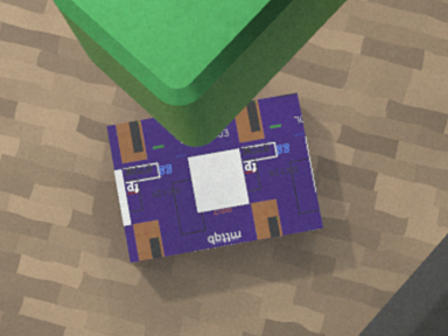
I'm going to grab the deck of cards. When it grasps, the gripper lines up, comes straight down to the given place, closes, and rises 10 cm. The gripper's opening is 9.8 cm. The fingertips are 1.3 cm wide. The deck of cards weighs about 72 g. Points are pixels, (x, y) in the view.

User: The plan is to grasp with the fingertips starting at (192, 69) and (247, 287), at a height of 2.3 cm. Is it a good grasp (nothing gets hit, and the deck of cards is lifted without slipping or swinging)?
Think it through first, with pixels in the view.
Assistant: Way in: clear.
Between the pads: nothing. They close 0.5 cm short of it.
Answer: No.
